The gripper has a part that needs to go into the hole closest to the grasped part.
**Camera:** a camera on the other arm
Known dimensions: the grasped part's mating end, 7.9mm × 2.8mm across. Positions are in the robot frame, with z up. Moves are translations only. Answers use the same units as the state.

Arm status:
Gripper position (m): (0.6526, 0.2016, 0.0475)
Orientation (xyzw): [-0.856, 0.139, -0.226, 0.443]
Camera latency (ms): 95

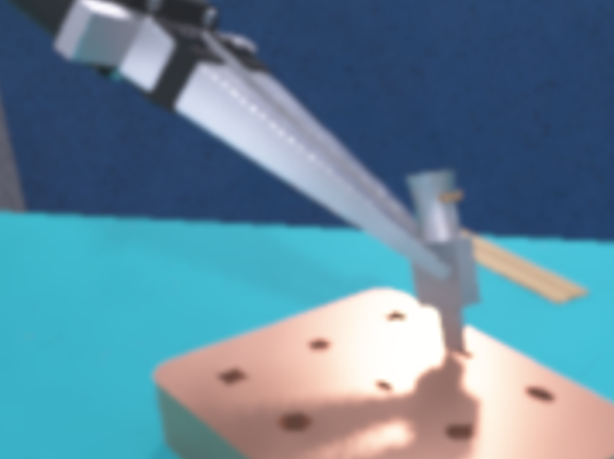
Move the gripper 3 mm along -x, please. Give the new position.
(0.6496, 0.2016, 0.0475)
